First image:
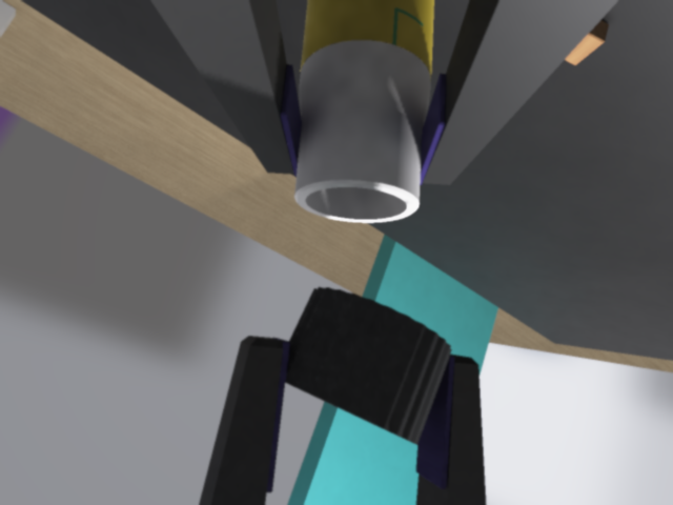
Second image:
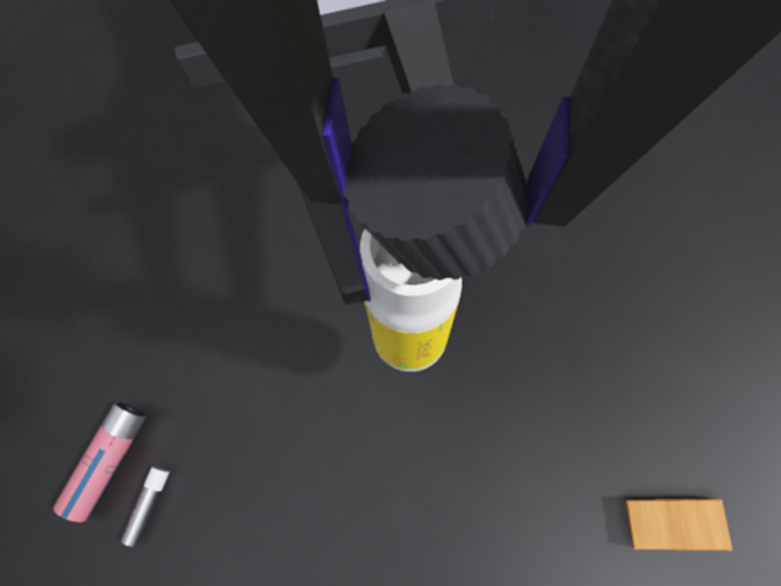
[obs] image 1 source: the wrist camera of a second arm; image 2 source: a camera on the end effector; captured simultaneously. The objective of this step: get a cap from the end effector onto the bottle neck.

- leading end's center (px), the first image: [379, 321]
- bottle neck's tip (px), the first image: [356, 205]
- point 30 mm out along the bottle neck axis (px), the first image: [346, 339]
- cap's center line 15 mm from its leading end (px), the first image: [353, 384]
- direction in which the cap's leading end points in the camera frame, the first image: [0.41, -0.87, 0.29]
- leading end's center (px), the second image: [452, 209]
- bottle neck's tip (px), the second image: [412, 245]
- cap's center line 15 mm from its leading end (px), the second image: [431, 174]
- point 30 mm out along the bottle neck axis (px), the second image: [414, 186]
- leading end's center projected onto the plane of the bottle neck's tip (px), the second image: [444, 255]
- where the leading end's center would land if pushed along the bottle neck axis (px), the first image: [386, 214]
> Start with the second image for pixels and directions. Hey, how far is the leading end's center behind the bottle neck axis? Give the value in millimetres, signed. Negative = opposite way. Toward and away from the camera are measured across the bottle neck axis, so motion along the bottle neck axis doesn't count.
-2.2
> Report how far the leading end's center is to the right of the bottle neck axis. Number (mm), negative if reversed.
8.7
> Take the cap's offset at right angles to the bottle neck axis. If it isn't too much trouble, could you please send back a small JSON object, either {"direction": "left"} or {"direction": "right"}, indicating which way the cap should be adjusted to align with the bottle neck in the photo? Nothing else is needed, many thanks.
{"direction": "left"}
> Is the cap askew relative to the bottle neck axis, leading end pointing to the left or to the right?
right
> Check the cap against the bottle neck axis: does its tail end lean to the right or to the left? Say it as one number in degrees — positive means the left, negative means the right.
21
